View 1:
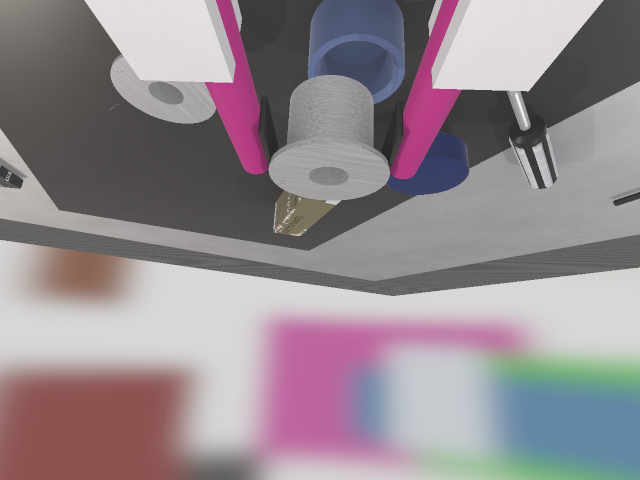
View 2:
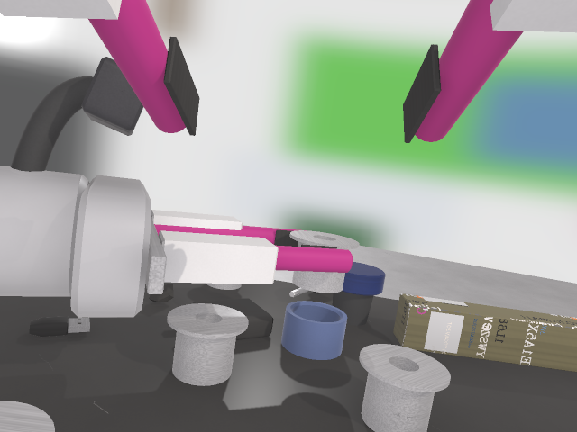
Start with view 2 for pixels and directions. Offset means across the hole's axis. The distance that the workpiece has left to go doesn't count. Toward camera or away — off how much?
12.5 mm toward the camera.
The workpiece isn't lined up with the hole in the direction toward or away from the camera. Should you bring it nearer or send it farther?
Farther
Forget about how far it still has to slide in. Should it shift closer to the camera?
No
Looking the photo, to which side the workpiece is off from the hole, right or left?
Left
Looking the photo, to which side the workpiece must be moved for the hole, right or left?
Right
